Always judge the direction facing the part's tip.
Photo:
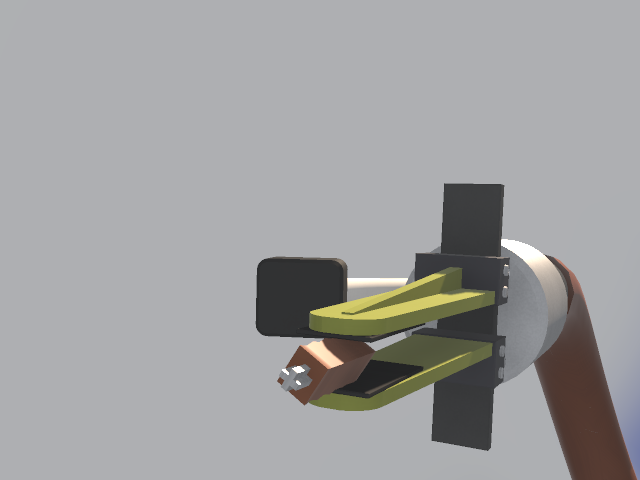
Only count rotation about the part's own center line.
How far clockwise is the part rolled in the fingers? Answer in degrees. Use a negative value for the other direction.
+32
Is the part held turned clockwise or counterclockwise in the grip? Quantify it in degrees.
clockwise, 32°
